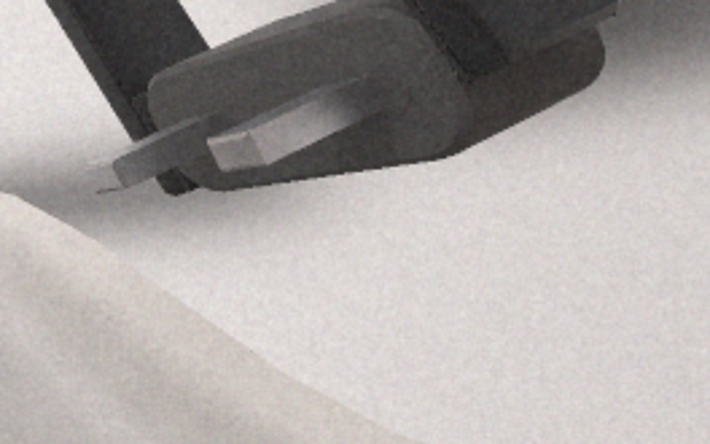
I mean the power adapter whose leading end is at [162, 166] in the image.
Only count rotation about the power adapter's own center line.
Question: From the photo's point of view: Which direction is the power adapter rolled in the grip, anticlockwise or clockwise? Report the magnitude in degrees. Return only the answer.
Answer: clockwise, 8.8°
